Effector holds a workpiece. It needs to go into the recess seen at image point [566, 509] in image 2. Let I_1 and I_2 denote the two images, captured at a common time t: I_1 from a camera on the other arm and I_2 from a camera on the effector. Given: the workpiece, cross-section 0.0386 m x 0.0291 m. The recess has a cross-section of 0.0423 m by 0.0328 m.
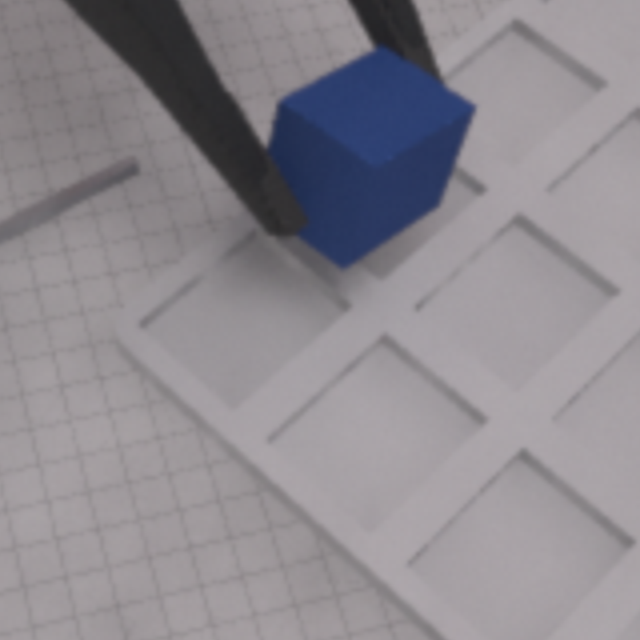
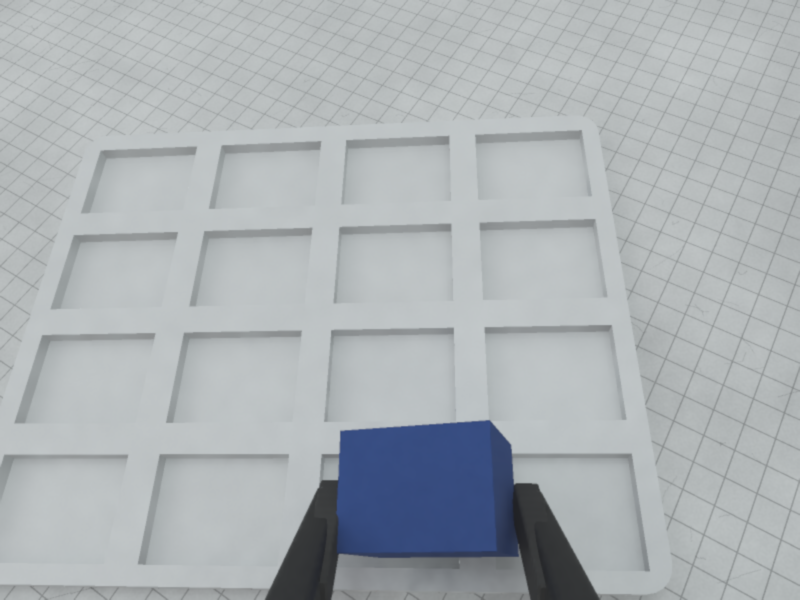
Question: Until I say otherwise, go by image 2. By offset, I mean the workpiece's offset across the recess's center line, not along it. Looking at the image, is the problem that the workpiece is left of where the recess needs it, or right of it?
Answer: It's left of it.

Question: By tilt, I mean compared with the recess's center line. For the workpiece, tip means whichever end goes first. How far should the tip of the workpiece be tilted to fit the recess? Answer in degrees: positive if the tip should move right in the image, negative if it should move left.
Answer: -14°

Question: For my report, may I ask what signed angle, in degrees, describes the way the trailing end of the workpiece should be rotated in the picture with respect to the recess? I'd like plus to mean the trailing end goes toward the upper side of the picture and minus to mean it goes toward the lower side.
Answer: +4°
